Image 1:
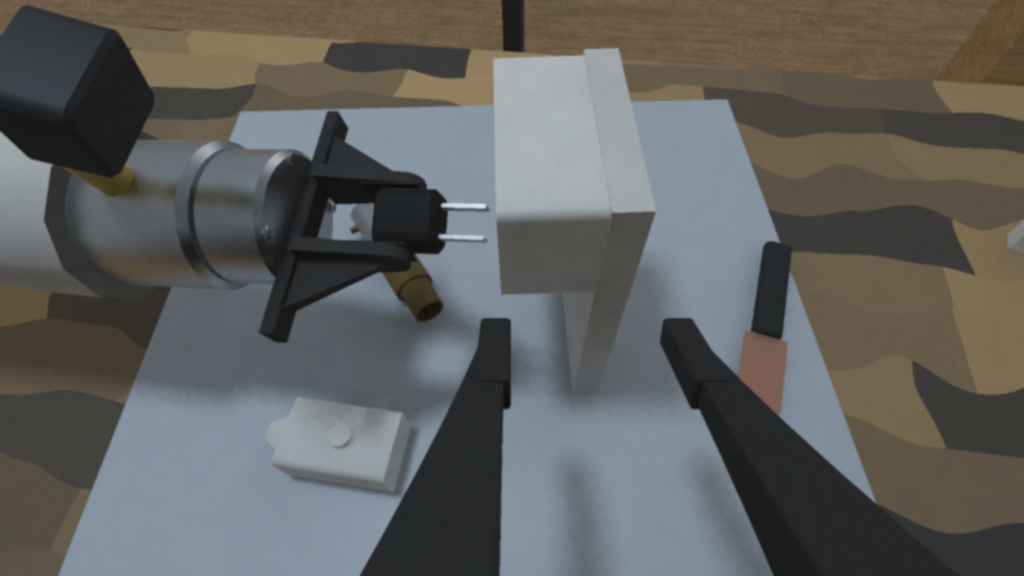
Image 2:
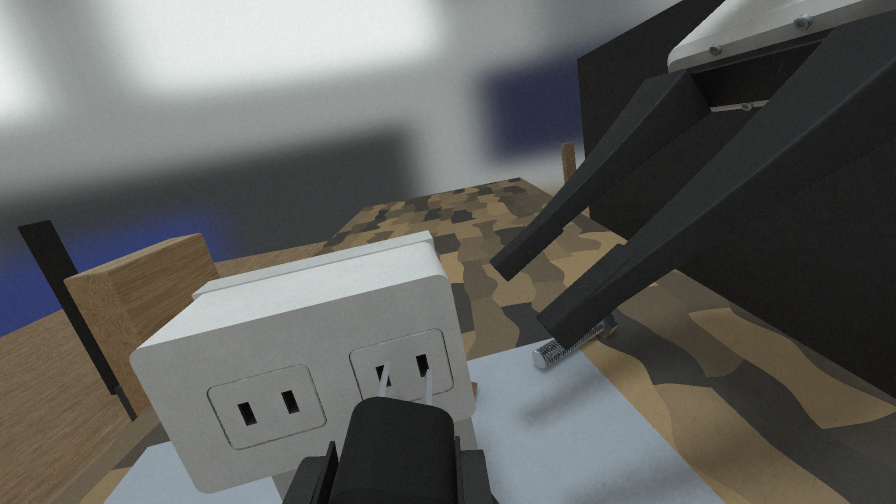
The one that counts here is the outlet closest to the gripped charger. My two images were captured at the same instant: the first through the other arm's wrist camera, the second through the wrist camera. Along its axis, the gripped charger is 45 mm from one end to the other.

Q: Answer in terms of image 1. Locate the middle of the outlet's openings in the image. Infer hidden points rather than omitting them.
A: x=498, y=224
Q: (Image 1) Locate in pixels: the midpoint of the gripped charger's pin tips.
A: x=487, y=223
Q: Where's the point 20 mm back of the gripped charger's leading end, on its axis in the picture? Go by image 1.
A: x=438, y=222
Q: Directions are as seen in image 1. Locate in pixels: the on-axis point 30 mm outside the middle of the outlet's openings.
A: x=423, y=227
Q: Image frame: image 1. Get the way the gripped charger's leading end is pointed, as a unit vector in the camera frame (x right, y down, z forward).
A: [0.98, 0.05, -0.17]
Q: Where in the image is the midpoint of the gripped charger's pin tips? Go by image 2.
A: x=406, y=372
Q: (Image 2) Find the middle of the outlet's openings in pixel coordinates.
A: x=403, y=371
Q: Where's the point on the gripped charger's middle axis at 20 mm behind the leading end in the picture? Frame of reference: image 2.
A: x=400, y=428
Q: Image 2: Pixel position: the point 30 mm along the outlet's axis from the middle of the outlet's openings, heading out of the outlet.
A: x=410, y=444
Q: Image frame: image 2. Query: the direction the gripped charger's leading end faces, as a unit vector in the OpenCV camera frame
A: [-0.03, -0.39, 0.92]
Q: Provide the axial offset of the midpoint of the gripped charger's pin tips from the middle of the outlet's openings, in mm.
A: 4.5
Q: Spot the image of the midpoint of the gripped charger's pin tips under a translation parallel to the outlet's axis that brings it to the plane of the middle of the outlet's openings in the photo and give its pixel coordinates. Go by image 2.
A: x=405, y=364
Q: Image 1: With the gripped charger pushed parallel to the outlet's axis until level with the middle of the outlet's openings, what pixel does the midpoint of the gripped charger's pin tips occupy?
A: x=498, y=223
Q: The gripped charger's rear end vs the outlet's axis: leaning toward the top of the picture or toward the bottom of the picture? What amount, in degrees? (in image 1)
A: 4° up
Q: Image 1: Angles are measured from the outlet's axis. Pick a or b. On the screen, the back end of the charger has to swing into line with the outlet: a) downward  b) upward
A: a
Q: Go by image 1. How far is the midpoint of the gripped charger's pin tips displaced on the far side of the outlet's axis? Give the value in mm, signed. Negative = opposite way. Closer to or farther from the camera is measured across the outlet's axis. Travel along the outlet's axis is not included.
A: -2.5
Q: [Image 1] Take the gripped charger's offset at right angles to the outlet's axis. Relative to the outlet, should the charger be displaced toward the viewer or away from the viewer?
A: Away from the viewer
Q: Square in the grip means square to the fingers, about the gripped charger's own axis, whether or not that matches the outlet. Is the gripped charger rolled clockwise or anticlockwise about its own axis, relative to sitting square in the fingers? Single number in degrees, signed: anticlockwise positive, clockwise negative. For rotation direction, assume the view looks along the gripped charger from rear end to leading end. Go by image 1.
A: -17
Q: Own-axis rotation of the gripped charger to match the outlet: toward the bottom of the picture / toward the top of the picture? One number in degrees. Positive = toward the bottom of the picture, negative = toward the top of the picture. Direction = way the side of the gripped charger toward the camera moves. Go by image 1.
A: -26
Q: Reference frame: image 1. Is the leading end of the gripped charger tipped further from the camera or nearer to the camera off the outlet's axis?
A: nearer
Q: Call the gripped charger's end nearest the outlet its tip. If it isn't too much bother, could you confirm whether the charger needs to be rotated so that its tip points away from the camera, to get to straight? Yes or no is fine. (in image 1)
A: Yes
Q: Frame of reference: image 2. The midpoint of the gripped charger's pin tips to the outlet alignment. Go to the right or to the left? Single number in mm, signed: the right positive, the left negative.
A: -0.9
